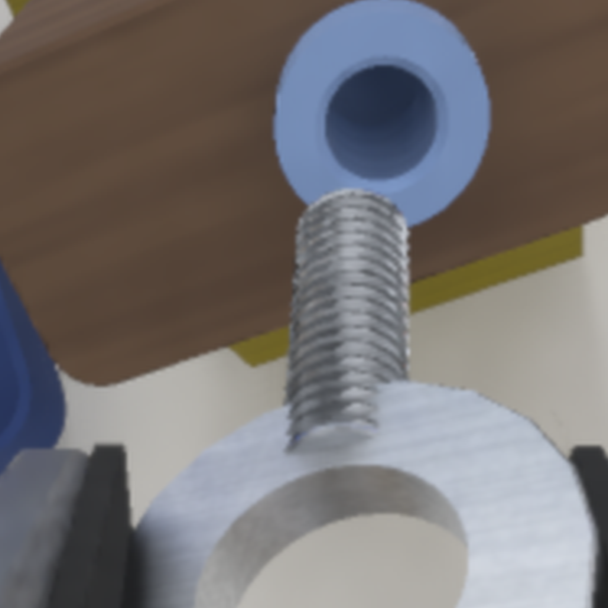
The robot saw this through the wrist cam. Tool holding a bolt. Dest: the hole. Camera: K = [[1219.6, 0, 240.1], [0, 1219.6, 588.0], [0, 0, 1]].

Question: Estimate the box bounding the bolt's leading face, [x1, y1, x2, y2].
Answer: [297, 186, 406, 274]
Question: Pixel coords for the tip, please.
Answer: (351, 232)
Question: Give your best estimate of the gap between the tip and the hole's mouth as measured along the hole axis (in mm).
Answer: 13 mm
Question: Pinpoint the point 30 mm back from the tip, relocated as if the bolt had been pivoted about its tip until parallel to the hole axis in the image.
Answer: (364, 389)
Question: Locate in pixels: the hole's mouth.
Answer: (381, 127)
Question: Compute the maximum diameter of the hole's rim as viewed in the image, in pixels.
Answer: 119 px
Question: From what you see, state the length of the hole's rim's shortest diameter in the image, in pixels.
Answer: 111 px
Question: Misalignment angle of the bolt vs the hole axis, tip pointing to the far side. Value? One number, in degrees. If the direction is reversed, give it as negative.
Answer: -18
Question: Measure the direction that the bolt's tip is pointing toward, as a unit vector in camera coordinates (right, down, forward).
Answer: [0.07, -0.82, 0.57]
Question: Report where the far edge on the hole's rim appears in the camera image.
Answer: (387, 183)
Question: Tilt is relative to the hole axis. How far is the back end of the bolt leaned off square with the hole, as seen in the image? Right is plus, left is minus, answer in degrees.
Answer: -5°
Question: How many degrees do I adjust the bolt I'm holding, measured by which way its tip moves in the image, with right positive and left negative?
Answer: -5°
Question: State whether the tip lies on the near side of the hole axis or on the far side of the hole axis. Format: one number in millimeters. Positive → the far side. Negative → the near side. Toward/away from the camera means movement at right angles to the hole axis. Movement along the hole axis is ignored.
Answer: 5
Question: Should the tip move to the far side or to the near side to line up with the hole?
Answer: Near side
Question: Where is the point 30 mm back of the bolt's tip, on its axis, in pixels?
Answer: (343, 495)
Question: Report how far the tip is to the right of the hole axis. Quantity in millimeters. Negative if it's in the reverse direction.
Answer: -4
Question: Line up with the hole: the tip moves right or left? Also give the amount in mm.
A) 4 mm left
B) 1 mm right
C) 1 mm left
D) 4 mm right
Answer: D
